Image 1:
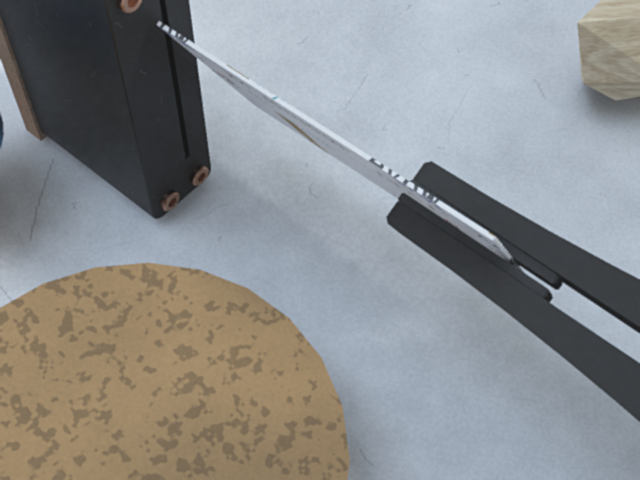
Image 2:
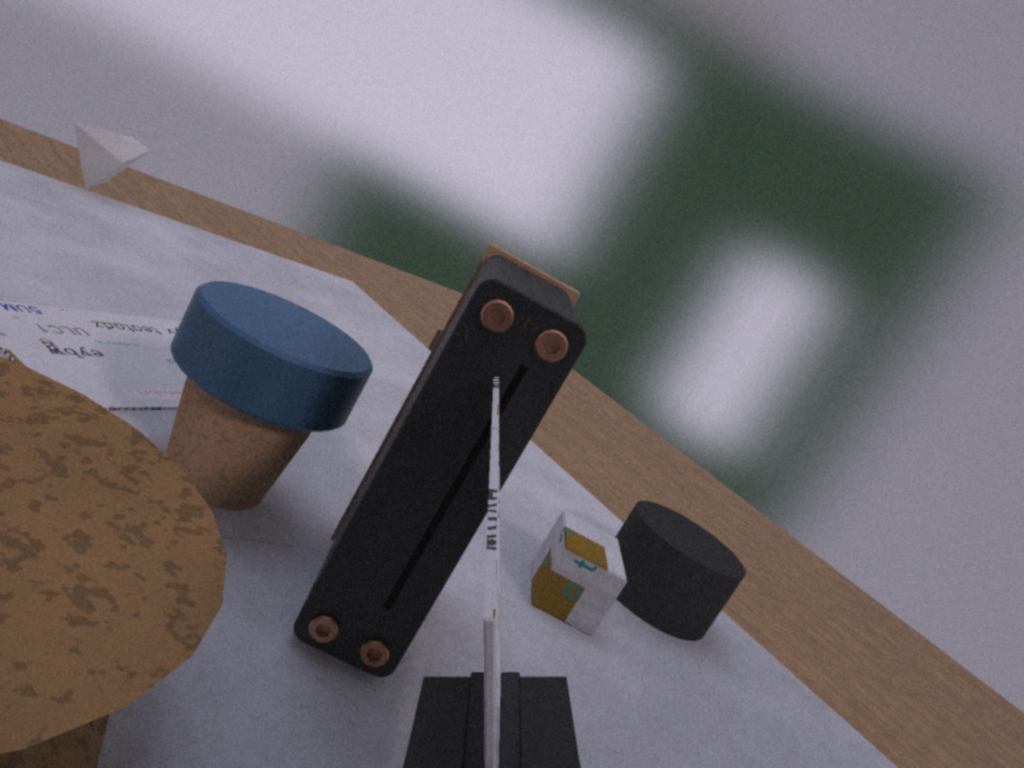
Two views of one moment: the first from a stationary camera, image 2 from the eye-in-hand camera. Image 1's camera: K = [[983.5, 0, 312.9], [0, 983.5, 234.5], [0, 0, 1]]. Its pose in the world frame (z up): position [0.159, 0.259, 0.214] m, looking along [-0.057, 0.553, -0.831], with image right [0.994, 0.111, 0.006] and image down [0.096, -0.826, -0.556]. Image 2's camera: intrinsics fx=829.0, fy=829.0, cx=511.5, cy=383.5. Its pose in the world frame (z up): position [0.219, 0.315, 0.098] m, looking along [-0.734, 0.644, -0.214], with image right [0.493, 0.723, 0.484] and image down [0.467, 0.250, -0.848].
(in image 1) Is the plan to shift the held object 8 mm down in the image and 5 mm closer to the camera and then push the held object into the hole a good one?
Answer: No. Twist the held object 29° clockwise, as seen from its rear end. Then make that move, and slide it straight in.
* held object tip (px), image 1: (211, 67)
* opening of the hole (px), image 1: (175, 84)
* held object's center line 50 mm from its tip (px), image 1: (376, 174)
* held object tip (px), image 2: (497, 520)
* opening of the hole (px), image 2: (452, 491)
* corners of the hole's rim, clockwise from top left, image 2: (518, 367), (526, 371), (391, 607), (384, 603)
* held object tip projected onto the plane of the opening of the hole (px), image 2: (497, 514)
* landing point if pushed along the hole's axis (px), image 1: (204, 62)
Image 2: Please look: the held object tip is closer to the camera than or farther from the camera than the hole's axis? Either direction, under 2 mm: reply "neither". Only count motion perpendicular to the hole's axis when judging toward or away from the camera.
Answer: farther
